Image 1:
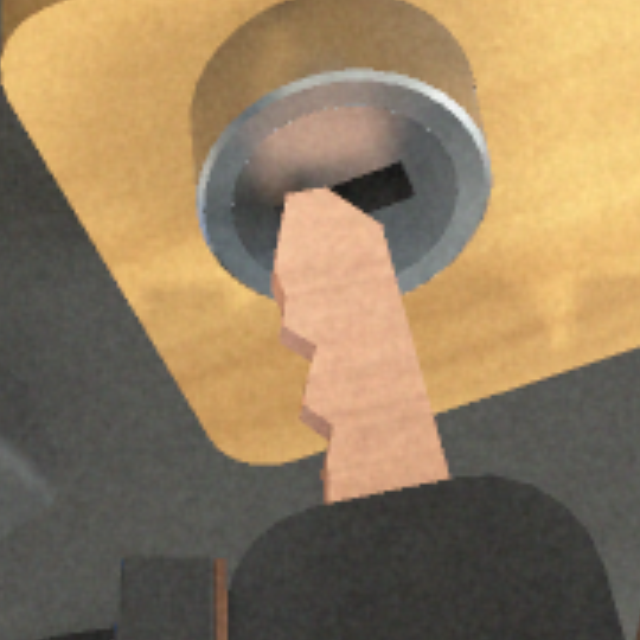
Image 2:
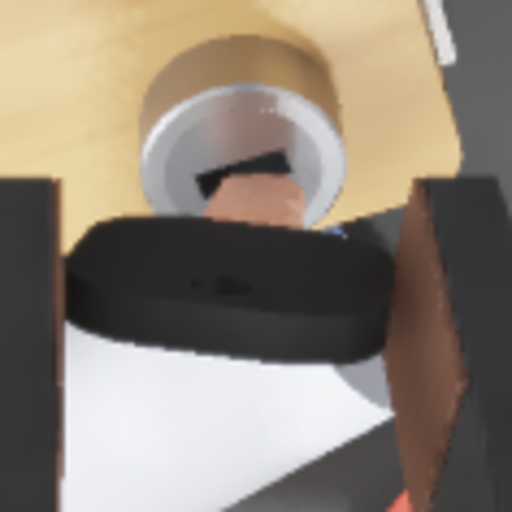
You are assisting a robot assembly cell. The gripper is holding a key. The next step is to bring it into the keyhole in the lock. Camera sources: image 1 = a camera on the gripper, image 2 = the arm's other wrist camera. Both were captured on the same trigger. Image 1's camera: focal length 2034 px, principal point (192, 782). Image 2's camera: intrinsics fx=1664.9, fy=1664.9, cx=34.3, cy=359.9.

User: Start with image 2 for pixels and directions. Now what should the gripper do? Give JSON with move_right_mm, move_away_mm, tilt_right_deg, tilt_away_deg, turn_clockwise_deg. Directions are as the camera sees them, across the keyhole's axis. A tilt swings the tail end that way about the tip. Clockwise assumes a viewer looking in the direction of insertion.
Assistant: {"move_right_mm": -2.4, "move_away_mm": -1.2, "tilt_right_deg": 7, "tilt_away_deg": 25, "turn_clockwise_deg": -23}
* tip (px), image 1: (303, 200)
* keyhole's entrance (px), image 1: (344, 201)
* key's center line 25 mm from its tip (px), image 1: (406, 590)
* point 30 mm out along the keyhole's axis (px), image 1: (397, 575)
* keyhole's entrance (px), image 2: (242, 174)
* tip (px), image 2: (272, 188)
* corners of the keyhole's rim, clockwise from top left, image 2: (193, 175), (283, 147), (293, 173), (203, 199)
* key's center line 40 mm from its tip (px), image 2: (213, 322)
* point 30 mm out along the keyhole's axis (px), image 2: (260, 416)
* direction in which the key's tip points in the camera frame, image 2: [0.23, -0.31, 0.92]
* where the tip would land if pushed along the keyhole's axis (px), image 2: (271, 182)
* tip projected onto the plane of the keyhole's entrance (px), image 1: (302, 191)
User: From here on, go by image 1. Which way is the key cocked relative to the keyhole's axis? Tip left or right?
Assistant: left
